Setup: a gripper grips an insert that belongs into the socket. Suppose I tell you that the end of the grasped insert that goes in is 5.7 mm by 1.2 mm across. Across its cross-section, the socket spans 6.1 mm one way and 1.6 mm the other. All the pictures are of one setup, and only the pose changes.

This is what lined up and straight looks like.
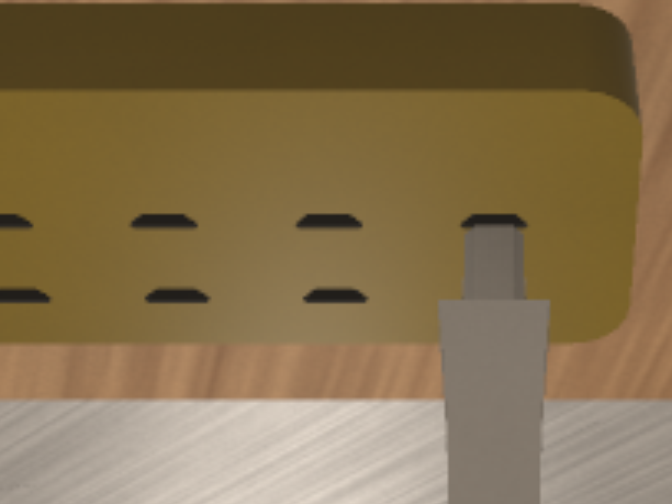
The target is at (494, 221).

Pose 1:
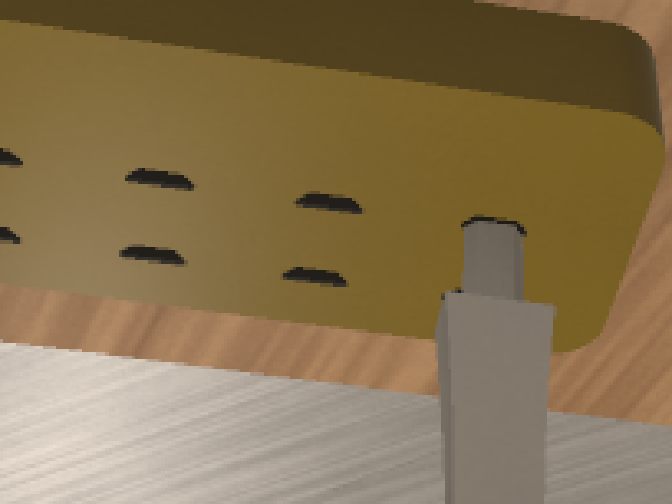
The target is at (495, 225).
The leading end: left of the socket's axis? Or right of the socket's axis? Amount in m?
0.0000 m
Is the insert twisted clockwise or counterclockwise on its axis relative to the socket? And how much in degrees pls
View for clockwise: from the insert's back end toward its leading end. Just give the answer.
0°
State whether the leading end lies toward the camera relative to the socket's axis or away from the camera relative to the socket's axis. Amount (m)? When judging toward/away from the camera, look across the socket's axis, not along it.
0.0000 m
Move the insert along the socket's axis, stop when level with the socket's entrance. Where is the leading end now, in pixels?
(494, 225)

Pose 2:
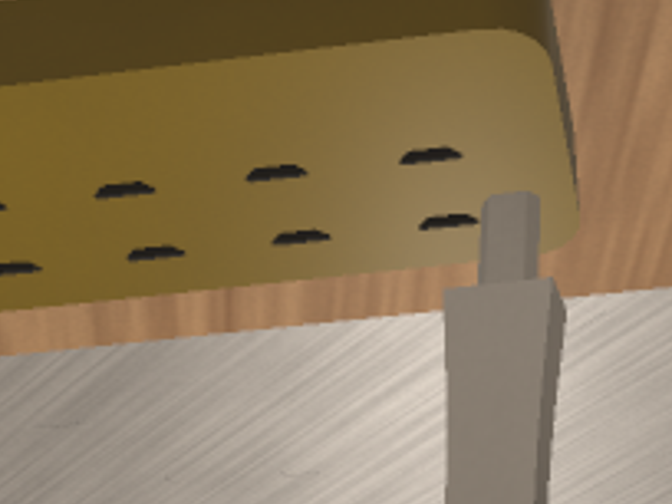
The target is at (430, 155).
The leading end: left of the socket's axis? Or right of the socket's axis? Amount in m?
right, 0.0077 m
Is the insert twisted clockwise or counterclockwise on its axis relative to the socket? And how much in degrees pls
counterclockwise, 6°
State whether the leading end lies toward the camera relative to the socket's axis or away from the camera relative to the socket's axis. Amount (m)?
toward, 0.0056 m
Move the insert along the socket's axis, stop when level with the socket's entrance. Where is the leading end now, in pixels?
(507, 117)

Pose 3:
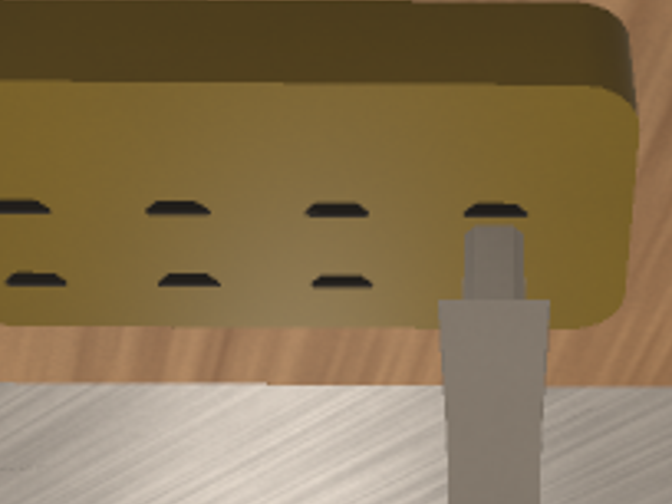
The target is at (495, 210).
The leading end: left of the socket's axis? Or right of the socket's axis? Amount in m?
left, 0.0001 m
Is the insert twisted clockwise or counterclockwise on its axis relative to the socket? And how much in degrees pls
counterclockwise, 1°
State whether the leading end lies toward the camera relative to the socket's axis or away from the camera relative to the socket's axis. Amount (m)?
toward, 0.0034 m
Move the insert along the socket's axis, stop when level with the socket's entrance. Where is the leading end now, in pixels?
(494, 186)

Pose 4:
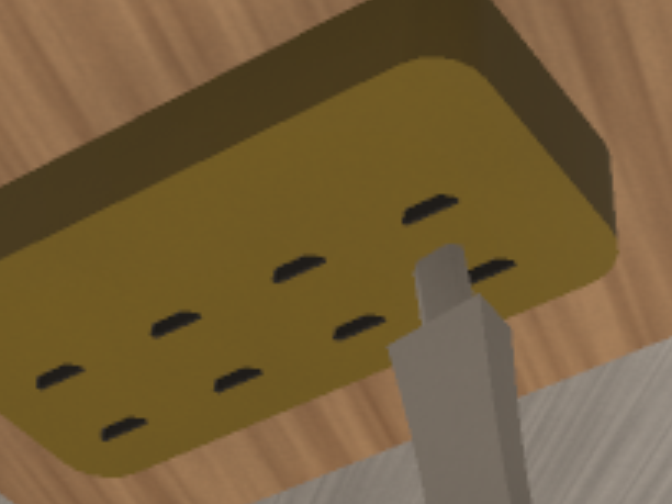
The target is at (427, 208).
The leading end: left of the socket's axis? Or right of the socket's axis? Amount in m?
right, 0.0009 m
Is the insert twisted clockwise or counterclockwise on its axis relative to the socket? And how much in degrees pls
clockwise, 1°
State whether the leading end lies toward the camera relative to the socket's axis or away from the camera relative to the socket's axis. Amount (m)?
away, 0.0027 m
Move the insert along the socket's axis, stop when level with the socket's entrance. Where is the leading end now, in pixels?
(436, 227)

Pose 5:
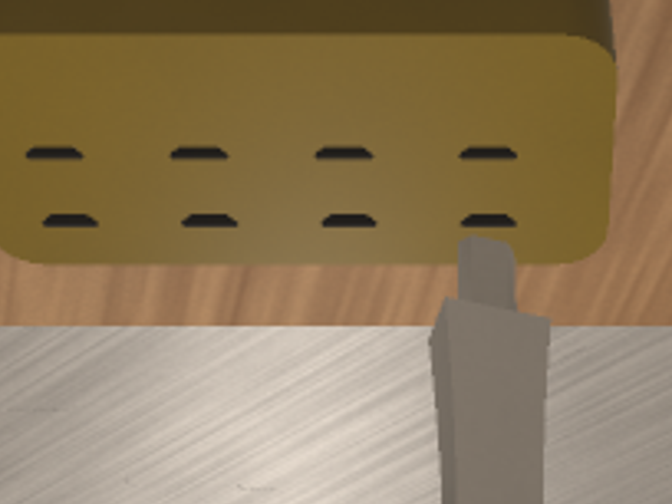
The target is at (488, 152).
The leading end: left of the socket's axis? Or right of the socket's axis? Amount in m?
0.0000 m
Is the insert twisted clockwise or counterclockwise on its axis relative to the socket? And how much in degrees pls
clockwise, 17°
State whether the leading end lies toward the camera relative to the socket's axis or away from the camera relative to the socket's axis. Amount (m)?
toward, 0.0073 m
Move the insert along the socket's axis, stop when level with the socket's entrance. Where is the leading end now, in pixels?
(488, 103)

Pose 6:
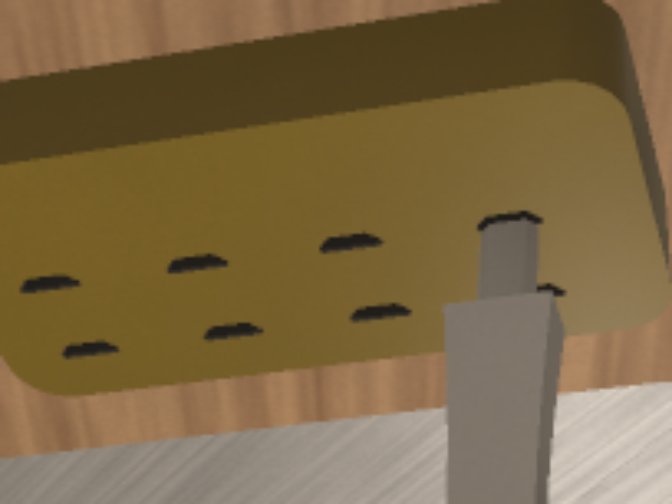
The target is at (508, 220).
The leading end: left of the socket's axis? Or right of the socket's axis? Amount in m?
0.0000 m
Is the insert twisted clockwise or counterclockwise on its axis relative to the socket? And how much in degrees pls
0°
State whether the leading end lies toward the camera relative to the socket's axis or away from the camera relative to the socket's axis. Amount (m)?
0.0000 m
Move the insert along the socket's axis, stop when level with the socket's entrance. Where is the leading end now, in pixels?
(508, 220)

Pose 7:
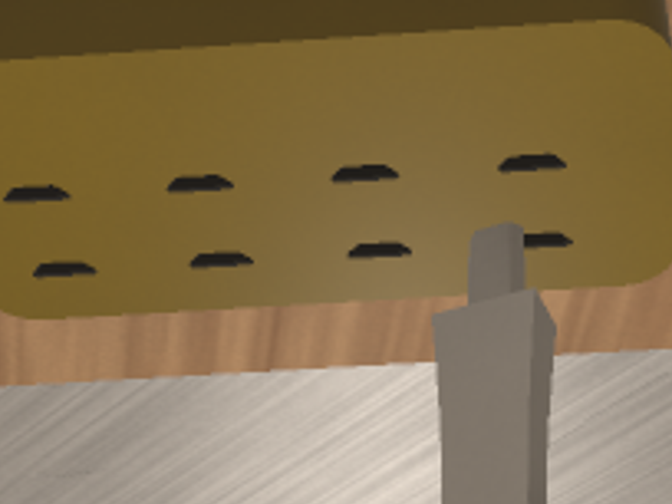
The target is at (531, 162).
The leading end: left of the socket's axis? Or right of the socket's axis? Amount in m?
left, 0.0036 m
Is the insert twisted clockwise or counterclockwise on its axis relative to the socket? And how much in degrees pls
counterclockwise, 16°
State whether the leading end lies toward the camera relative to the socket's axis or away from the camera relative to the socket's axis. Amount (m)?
away, 0.0065 m
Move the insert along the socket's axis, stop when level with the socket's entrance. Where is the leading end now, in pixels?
(494, 211)
